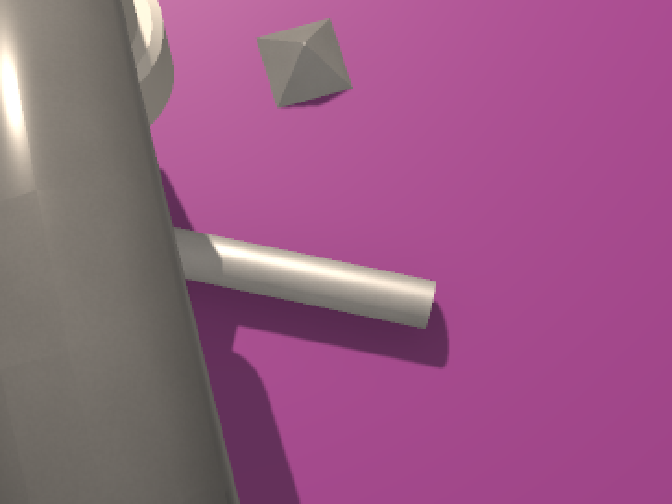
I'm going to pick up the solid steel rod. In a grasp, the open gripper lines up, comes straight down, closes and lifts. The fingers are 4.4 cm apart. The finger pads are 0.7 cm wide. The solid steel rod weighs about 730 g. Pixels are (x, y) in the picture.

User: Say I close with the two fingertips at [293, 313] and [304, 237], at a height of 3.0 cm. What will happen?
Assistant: The fingers miss it, and close on air.
